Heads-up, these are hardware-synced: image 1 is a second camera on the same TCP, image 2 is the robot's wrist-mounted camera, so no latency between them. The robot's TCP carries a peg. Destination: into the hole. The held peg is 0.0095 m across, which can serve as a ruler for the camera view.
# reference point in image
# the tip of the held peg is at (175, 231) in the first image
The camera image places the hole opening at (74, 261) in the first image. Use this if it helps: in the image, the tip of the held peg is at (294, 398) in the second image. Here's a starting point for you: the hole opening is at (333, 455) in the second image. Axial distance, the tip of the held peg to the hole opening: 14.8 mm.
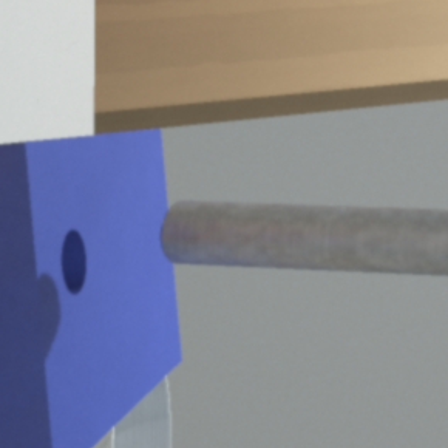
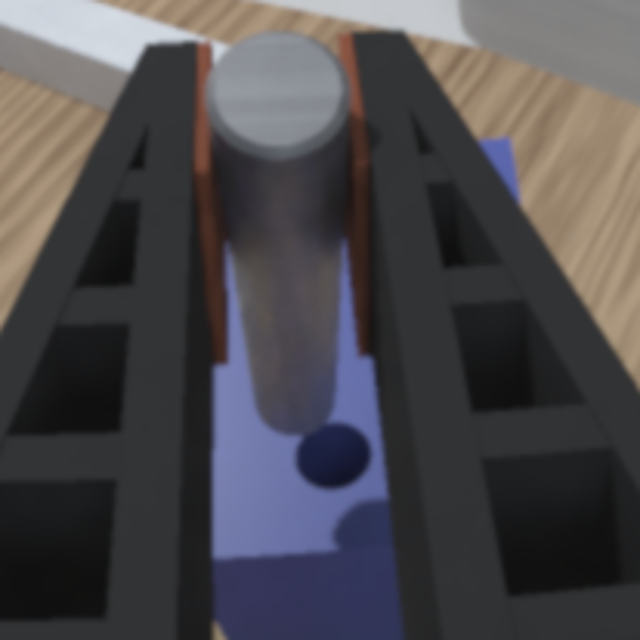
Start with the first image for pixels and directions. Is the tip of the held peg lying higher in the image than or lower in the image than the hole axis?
Higher

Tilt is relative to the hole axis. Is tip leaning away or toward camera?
away

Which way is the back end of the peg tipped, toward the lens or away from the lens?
Toward the lens

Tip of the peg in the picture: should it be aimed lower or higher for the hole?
lower

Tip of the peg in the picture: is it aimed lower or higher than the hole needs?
higher
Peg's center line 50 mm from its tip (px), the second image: (285, 237)
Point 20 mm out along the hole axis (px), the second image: (313, 372)
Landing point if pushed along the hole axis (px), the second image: (311, 458)
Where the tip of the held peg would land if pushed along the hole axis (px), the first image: (72, 243)
